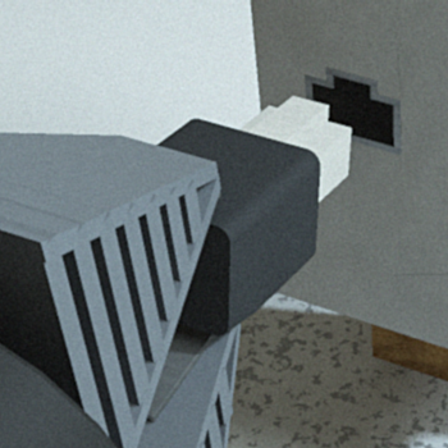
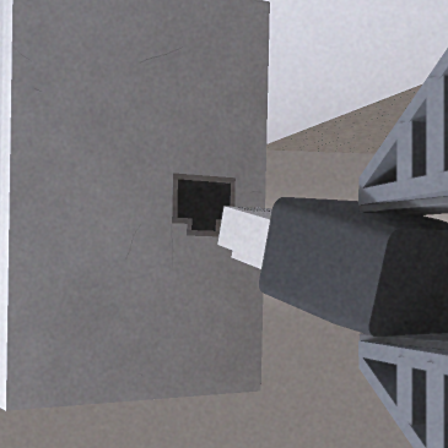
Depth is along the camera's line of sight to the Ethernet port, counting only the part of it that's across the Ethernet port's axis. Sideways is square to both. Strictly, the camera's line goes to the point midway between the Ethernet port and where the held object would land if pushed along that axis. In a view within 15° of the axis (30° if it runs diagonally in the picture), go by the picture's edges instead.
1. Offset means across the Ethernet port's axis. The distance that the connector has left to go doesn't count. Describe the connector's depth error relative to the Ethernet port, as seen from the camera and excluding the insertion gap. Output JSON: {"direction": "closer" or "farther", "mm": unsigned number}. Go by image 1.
{"direction": "closer", "mm": 5}
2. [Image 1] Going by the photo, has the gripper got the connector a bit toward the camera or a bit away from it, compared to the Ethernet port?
A bit toward the camera, 5 mm.
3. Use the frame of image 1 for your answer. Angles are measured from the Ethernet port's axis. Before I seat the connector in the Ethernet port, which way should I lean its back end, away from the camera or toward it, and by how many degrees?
Away from the camera, by 12 degrees.
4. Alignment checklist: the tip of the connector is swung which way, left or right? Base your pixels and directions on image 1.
right
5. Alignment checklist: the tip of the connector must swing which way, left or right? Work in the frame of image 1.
left
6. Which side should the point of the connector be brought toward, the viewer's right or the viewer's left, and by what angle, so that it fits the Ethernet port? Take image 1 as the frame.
The viewer's left, 7°
